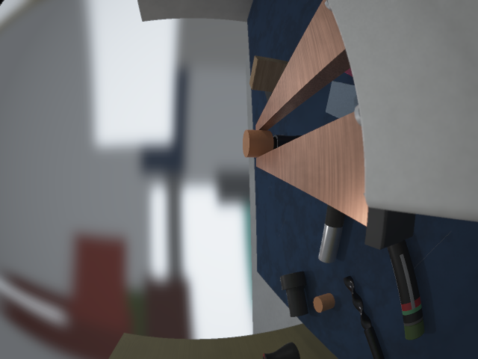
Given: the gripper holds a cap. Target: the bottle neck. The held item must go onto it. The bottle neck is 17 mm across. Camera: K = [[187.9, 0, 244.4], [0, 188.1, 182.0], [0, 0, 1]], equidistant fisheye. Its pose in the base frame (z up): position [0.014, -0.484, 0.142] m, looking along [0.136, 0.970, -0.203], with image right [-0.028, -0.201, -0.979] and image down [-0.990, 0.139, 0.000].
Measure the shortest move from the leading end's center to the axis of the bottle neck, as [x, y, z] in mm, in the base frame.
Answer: [2.1, 6.5, 0.0]
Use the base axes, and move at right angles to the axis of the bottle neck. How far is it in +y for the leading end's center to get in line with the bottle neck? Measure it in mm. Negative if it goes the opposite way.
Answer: 6.5
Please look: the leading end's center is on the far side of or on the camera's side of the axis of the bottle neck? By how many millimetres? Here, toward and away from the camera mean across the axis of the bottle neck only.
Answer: Unclear from this view: probably between 10.0 mm to the camera's side and 1.0 mm to the far side. I'd look again from closer, or from another side.
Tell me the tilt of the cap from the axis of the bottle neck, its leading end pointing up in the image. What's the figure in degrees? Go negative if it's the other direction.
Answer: 2
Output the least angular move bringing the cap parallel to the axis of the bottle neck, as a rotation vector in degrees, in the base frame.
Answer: [-2, 2, 0]
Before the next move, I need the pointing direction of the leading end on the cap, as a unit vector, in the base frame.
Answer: [0.04, 0.03, -1.00]
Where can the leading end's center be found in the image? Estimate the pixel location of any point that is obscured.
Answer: [268, 144]
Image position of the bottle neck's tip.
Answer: [274, 144]
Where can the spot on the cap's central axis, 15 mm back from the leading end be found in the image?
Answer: [250, 143]
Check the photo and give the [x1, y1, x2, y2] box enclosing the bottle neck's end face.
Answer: [271, 134, 278, 154]
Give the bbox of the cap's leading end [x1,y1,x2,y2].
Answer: [264, 130, 273, 157]
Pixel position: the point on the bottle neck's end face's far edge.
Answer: [271, 144]
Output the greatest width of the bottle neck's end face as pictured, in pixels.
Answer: 20 px
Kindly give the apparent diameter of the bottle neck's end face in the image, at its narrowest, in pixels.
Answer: 7 px
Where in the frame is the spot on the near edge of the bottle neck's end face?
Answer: [278, 144]
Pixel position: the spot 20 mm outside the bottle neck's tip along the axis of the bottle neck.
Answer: [251, 143]
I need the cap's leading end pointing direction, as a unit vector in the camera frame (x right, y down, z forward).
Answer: [0.97, -0.04, 0.24]
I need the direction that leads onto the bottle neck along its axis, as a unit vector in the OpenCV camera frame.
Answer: [0.98, 0.00, 0.20]
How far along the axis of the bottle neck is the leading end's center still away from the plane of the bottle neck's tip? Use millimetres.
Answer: 7.3 mm
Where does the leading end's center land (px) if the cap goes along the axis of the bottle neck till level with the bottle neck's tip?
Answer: [277, 144]
